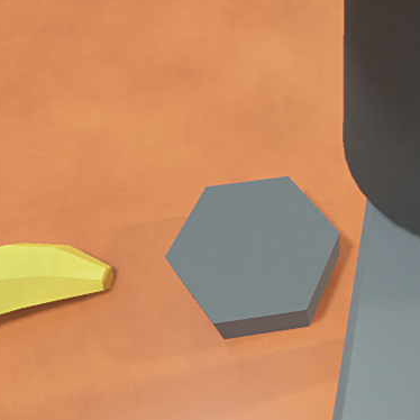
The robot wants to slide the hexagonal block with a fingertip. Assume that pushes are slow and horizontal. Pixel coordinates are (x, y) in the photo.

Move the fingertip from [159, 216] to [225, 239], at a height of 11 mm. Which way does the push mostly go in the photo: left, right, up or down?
right

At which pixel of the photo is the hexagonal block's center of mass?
[256, 255]

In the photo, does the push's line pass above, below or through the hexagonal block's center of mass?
Through it

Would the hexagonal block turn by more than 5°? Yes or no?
No
